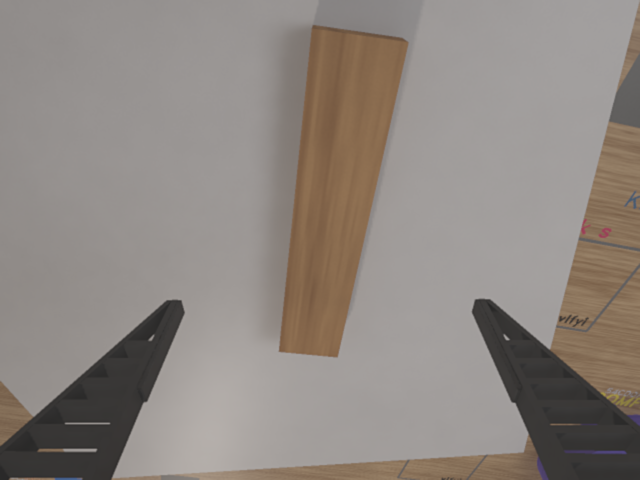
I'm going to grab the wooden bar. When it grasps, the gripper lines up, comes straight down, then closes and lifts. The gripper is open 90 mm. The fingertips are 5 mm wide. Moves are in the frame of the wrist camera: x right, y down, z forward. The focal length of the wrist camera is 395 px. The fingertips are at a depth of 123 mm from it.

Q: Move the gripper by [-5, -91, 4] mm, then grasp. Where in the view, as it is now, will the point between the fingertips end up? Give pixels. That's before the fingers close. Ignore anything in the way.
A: [311, 20]

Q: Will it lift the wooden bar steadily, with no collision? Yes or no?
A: No
